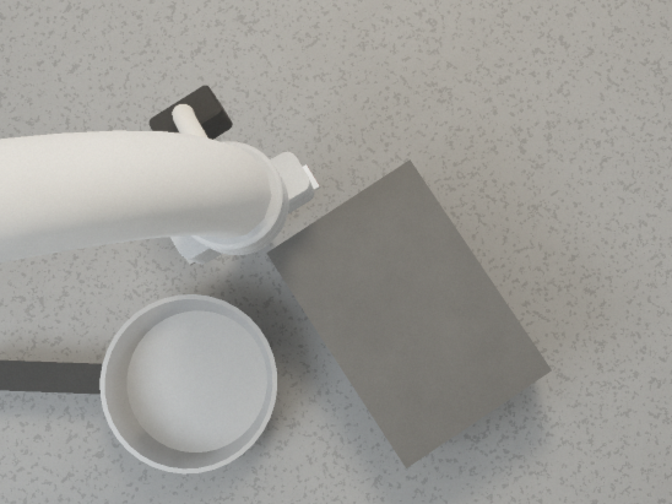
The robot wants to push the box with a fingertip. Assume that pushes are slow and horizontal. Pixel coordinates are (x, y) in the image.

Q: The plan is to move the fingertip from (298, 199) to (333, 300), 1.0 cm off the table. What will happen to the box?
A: It slides, and turns counterclockwise by about 10° (seen from above).

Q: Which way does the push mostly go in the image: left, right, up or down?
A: down
